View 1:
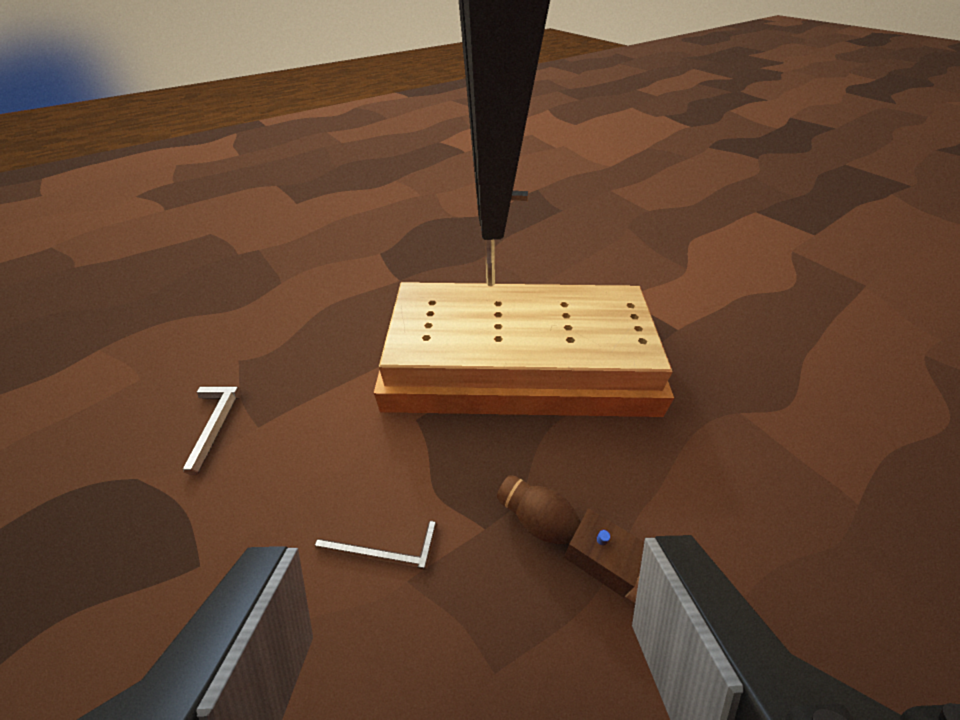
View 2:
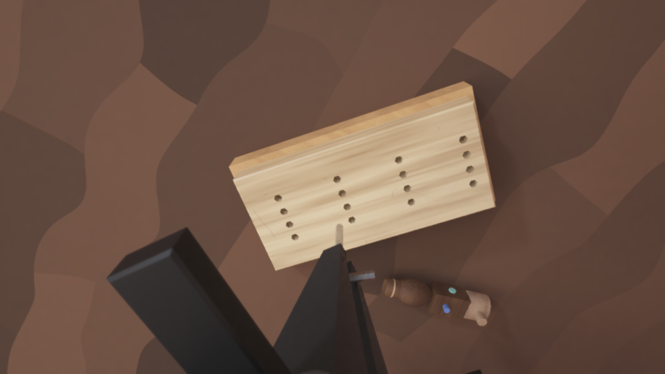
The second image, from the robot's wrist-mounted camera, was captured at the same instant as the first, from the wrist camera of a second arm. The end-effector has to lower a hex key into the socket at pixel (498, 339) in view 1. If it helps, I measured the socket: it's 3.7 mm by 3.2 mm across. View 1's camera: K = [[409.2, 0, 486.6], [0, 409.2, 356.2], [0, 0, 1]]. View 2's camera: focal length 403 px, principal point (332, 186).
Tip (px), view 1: (490, 284)
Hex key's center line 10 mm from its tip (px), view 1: (490, 261)
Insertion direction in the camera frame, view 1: [-0.01, 0.68, 0.74]
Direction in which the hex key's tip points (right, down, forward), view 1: [0.03, 0.66, 0.75]
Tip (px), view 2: (339, 226)
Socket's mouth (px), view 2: (352, 220)
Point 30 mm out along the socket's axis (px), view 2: (355, 257)
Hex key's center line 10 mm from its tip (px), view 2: (339, 240)
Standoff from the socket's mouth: 19.0 mm
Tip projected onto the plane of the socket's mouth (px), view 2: (339, 205)
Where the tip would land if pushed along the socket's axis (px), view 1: (490, 323)

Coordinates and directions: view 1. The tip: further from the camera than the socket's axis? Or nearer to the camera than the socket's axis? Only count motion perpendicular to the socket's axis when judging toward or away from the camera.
Further

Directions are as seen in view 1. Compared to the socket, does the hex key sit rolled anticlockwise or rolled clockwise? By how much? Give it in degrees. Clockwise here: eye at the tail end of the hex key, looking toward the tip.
Can't tell exactly from this view: probably between 17.0° clockwise and 21.0° anticlockwise. A closer look or another angle would help.

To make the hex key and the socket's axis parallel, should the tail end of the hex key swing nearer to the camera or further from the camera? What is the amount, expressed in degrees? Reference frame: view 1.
1.3° further

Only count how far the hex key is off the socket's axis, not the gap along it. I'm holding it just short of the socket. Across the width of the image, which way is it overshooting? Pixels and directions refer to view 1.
To the left.

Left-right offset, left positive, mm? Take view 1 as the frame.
3.3 mm

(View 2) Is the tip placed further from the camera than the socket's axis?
No
